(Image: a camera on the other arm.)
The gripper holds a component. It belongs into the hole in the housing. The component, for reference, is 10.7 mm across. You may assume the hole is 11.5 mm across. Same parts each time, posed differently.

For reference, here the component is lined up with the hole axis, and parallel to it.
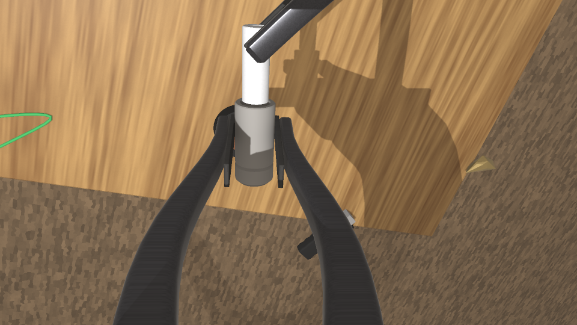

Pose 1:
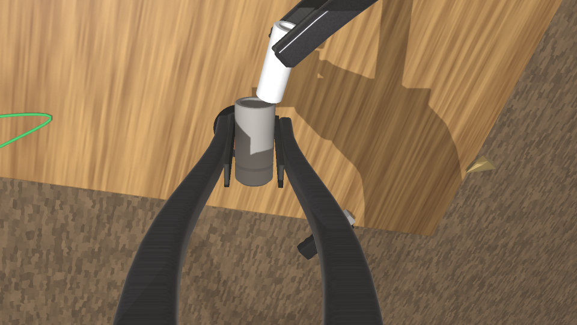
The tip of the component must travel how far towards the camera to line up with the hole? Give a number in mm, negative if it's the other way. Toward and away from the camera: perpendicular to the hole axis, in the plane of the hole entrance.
-1.8
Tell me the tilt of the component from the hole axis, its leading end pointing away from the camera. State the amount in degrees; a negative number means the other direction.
14
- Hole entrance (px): (255, 102)

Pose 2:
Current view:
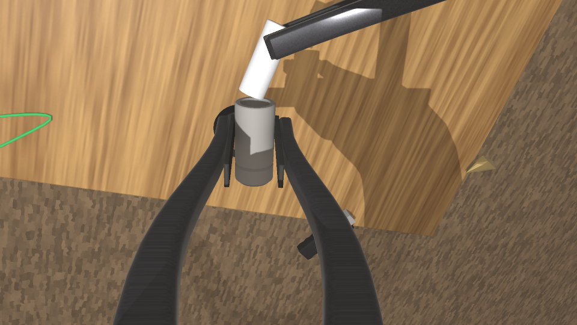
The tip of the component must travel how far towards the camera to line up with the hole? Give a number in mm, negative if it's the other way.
0.8
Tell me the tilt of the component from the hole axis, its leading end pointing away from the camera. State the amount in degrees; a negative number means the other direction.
-3
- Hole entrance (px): (255, 102)

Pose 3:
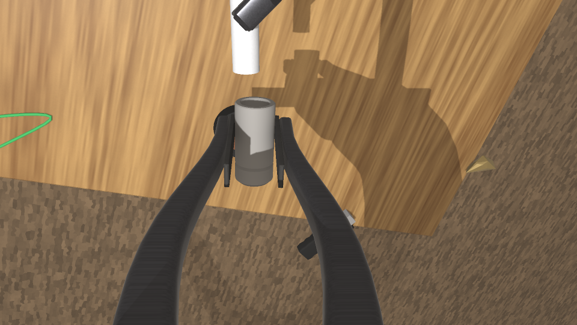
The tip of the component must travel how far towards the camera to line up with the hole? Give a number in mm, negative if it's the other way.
3.8
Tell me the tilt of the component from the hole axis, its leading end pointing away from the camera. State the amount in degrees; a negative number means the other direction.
2
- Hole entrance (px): (255, 102)

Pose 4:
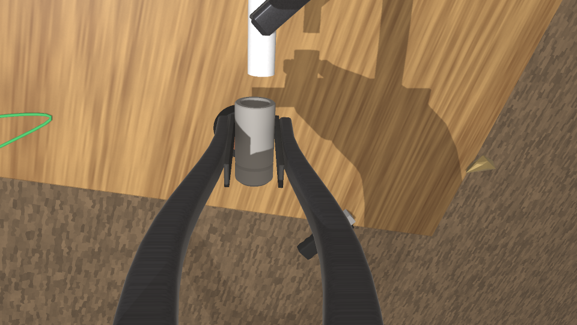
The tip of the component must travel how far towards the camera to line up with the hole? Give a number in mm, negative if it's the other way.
0.3
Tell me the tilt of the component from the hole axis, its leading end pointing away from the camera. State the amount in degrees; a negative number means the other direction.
0
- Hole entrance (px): (255, 102)

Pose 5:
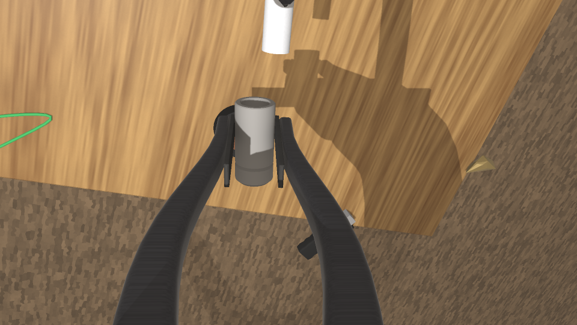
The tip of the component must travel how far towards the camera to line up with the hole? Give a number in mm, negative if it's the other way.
0.5
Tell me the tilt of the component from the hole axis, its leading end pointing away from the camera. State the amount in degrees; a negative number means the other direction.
2
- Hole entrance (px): (255, 102)

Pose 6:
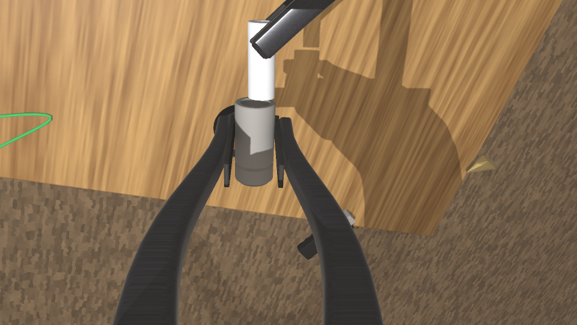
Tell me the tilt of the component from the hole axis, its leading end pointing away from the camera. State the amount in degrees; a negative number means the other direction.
0
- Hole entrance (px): (255, 102)
